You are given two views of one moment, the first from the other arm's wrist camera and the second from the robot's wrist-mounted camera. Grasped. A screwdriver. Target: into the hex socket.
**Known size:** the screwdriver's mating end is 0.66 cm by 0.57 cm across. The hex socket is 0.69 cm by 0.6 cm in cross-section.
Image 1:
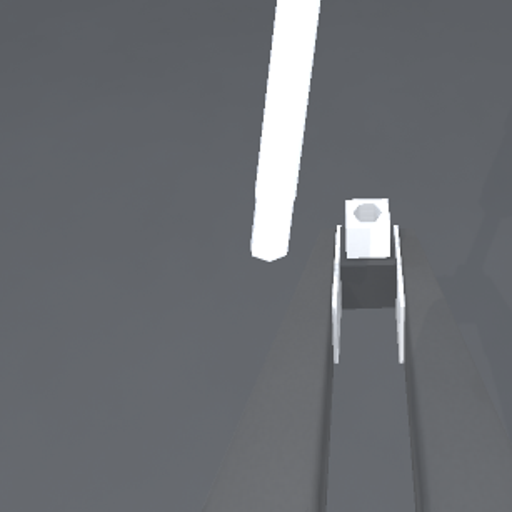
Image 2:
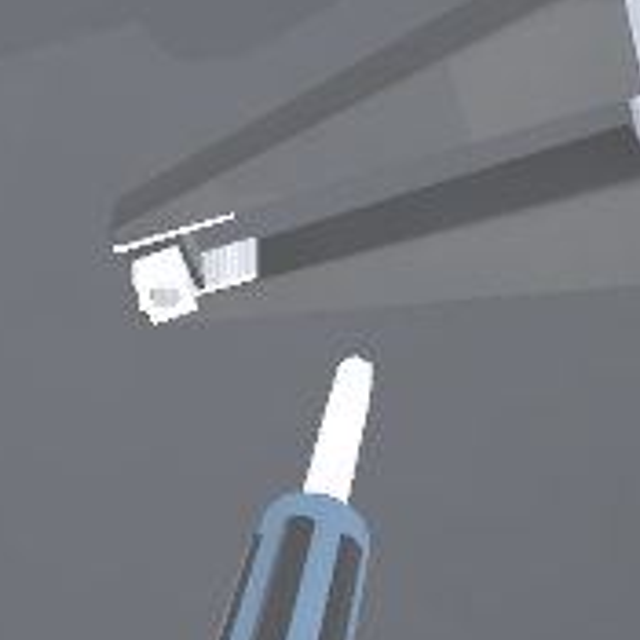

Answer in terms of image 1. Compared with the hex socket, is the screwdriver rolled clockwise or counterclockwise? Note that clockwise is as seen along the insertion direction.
clockwise
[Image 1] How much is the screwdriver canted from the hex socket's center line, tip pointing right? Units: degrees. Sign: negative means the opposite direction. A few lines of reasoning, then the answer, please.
Tip at (268, 251)
30 mm back along its center line: (289, 78)
If it were straight, that would be at (253, 95)
The difference has a component of 33.5 px right
At about 6.65 px/mm, that's 33.5 / 6.65 = 5.0 mm
Its rear end leans asin(5.0 / 30) = 10° that way, so its tip points left
Answer: -10
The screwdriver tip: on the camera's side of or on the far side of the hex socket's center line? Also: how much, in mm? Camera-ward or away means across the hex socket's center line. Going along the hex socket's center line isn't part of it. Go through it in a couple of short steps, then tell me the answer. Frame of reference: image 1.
Image 1: tip at (268, 251), hex socket at (367, 212)
Image 2: tip at (356, 371), hex socket at (165, 295)
Let g be the gap along the axis, d the offset away from image 1's camera, and s the offset to the right in image 1
s ≈ -19.3 mm
In image 1 it looks -5.9 mm out along the axis: 0.74 g + 0.67 d + 0.06 s = -5.9
In image 2 it looks 34.0 mm across the axis (right is positive): -0.91 d - 0.42 s = 34.0
Solving: g = 19.4 mm, d = -28.5 mm
Answer: 28.5 mm to the camera's side
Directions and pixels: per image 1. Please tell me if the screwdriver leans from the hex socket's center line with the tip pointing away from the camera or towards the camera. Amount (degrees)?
13 degrees towards
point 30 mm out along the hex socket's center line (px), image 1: (366, 100)
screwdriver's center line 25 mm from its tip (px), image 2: (337, 444)
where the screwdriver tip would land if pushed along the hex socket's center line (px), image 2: (340, 316)
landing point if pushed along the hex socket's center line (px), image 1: (276, 333)
